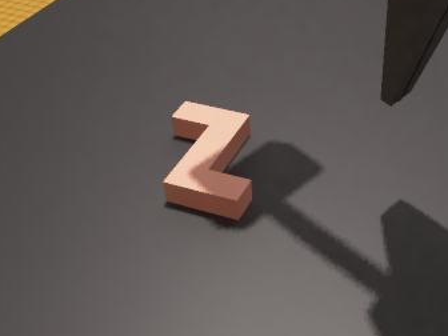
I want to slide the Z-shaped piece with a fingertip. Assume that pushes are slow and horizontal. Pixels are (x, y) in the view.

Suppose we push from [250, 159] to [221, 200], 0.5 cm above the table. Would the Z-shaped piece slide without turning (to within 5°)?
No.
